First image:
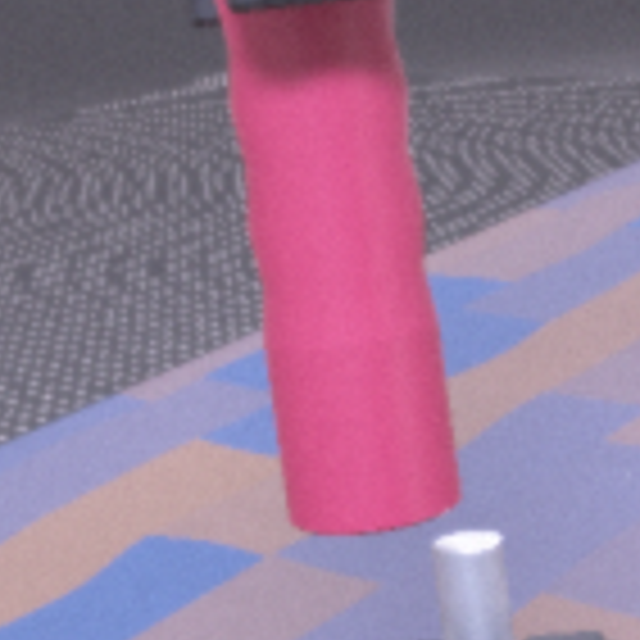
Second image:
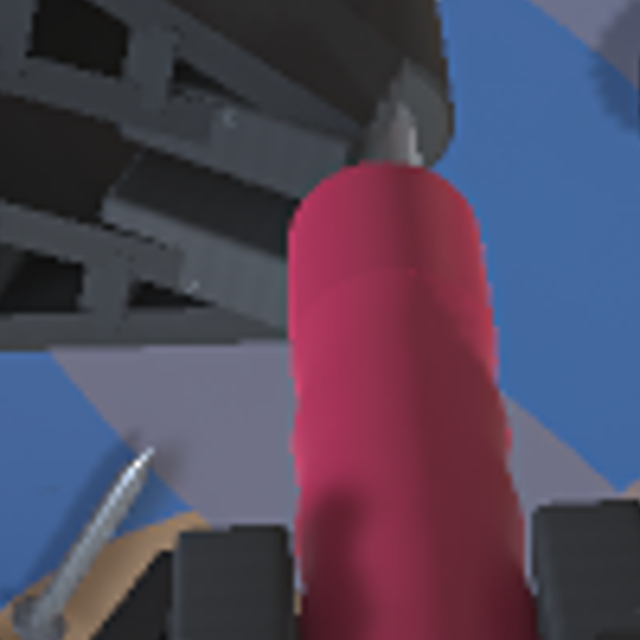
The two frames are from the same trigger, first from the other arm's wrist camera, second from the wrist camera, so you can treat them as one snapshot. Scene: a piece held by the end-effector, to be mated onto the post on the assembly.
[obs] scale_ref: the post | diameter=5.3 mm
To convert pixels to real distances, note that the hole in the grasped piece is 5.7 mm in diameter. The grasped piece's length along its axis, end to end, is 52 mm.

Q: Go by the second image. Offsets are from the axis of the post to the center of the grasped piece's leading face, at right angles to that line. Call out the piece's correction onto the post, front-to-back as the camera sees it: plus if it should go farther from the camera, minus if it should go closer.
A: +6.7 mm
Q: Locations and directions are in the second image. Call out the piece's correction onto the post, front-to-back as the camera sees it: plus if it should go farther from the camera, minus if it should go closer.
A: +6.7 mm
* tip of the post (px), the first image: (466, 542)
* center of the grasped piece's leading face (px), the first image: (375, 510)
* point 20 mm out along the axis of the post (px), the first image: (431, 281)
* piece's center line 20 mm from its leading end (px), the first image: (338, 242)
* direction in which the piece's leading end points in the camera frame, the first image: [0.13, 0.99, 0.09]
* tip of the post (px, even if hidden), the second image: (395, 293)
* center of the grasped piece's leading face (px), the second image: (383, 243)
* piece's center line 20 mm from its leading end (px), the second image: (399, 421)
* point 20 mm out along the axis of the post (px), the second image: (412, 470)
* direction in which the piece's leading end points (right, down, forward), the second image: [-0.01, -0.42, 0.91]
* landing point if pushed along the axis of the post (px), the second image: (381, 212)
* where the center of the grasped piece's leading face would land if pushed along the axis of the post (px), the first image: (383, 562)
